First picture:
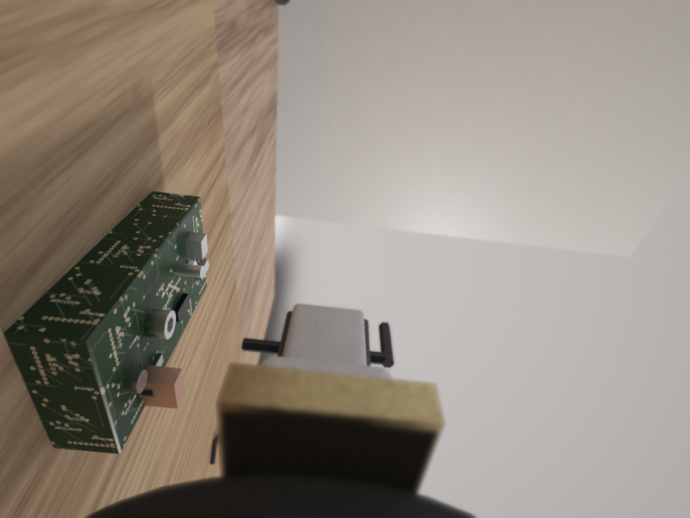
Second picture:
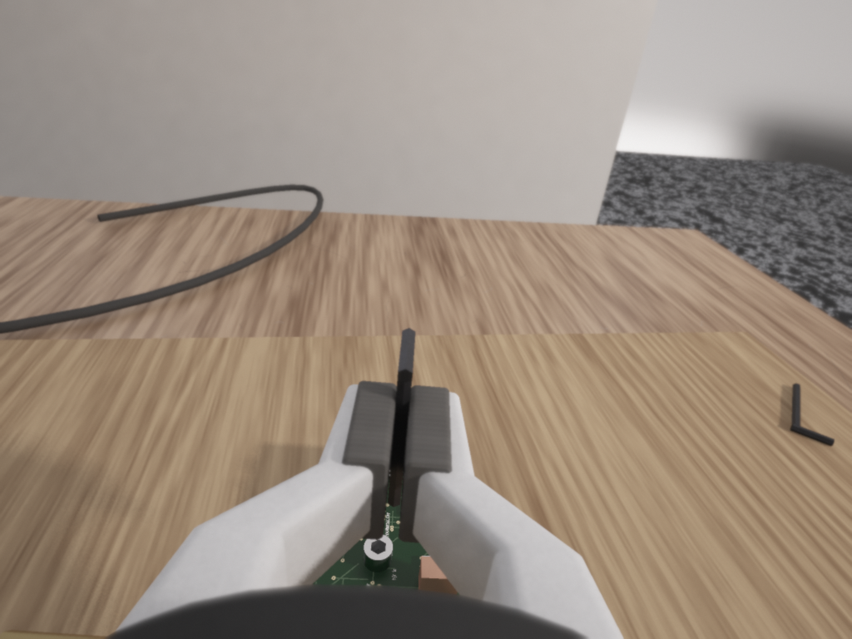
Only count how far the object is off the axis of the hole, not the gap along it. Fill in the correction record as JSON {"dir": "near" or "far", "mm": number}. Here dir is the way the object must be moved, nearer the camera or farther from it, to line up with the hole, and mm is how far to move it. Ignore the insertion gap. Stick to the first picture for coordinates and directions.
{"dir": "near", "mm": 1.1}

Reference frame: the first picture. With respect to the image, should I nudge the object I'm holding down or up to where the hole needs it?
up

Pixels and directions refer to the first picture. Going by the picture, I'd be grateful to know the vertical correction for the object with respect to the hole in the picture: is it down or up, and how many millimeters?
Up, 2.9 mm

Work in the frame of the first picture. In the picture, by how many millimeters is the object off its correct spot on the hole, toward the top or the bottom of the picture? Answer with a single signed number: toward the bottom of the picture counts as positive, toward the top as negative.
+2.9 mm
